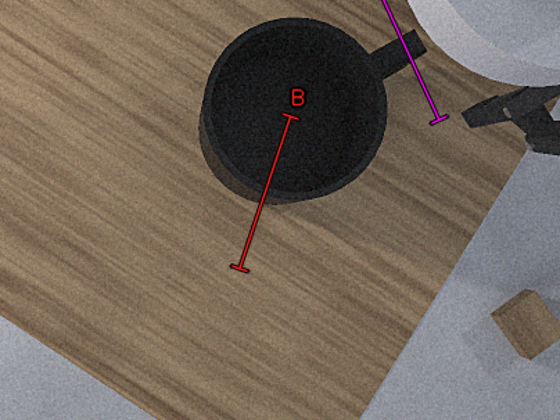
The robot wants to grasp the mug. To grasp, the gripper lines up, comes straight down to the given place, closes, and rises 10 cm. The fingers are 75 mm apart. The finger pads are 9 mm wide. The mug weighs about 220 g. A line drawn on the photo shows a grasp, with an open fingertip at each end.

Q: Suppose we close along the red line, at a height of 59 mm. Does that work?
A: Yes
